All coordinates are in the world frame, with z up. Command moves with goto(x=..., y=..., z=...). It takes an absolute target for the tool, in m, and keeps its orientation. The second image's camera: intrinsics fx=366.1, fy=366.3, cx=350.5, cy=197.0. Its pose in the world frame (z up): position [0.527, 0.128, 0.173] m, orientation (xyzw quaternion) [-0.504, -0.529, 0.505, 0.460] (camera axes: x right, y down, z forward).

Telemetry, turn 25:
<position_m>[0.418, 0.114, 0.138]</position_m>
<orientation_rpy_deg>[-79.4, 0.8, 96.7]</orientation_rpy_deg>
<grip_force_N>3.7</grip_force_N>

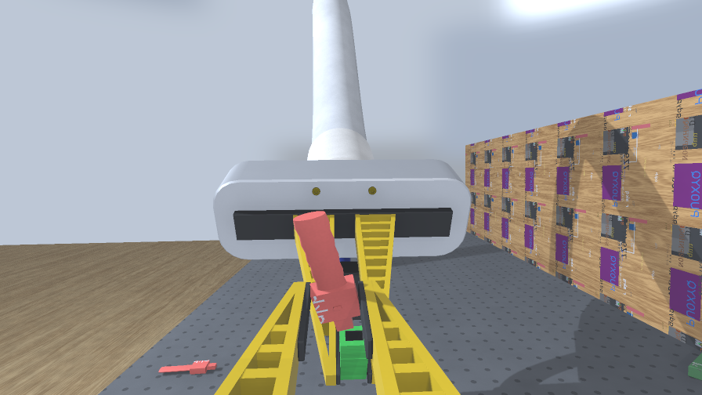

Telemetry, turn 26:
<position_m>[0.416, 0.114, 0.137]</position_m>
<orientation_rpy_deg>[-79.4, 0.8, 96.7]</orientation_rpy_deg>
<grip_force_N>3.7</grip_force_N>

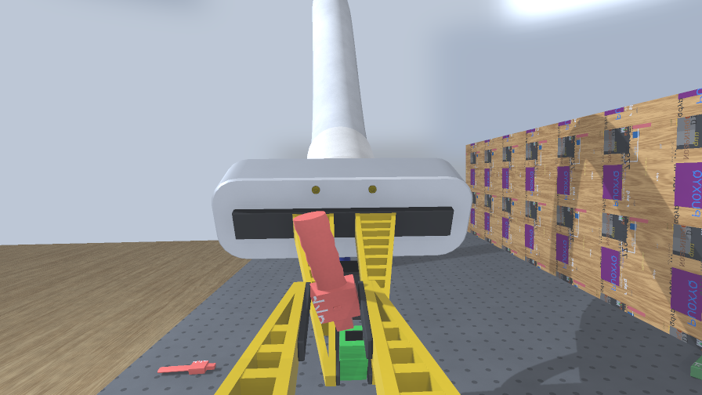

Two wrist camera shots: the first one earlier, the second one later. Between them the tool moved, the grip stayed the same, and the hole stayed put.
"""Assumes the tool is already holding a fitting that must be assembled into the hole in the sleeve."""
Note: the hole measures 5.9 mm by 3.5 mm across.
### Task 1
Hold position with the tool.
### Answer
goto(x=0.416, y=0.114, z=0.137)
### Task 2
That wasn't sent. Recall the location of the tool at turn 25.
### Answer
[0.418, 0.114, 0.138]
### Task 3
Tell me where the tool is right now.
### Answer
[0.416, 0.114, 0.137]
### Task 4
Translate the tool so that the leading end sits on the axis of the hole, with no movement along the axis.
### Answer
goto(x=0.415, y=0.117, z=0.137)
